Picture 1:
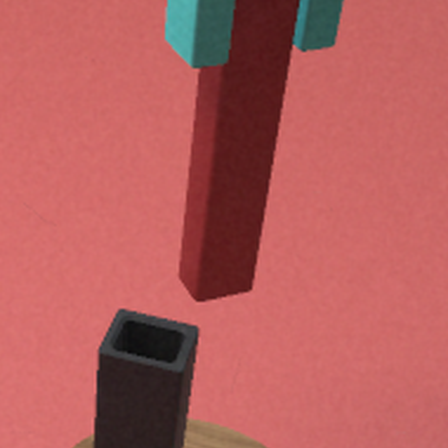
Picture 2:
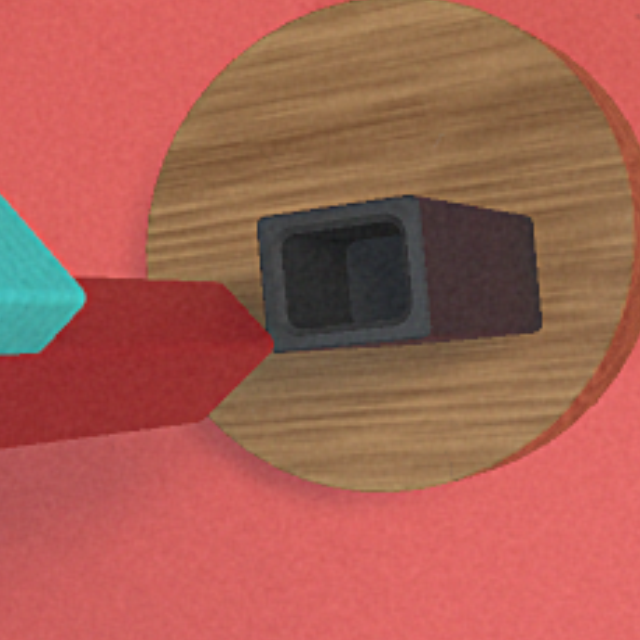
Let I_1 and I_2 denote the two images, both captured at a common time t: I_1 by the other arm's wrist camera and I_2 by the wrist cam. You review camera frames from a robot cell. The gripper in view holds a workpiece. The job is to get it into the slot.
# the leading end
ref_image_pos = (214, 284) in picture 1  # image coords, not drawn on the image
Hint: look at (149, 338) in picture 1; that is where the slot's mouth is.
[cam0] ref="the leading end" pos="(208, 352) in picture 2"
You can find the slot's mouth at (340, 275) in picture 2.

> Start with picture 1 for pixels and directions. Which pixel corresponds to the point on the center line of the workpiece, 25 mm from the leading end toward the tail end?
(226, 198)
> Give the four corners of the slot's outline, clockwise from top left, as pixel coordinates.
(126, 316), (187, 330), (174, 361), (111, 346)
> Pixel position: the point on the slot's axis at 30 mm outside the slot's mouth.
(159, 241)
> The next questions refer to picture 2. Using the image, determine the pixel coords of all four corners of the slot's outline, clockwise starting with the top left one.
(277, 236), (397, 218), (406, 317), (285, 330)
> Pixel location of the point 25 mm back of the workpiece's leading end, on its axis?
(120, 356)
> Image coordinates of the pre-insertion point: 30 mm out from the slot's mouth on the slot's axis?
(250, 271)
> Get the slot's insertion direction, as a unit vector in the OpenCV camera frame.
[0.56, -0.05, 0.83]
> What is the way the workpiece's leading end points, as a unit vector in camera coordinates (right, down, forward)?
[0.55, -0.05, 0.83]
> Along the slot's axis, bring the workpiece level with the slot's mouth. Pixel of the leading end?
(252, 350)
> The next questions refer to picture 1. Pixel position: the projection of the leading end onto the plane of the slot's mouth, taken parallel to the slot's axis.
(208, 329)
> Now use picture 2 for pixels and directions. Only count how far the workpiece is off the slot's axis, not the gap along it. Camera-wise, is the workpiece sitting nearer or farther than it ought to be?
farther
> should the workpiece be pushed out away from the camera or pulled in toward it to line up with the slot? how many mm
pulled in toward the camera, 12 mm
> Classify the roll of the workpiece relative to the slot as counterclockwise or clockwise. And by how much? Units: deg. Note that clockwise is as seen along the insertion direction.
38° counterclockwise
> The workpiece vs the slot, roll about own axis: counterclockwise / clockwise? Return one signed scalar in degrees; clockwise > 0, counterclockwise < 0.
-38
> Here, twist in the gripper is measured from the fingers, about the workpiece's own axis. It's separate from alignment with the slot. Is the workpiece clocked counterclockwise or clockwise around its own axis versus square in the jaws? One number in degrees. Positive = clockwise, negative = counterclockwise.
0
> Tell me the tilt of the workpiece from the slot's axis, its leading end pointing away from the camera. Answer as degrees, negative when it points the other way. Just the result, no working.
1
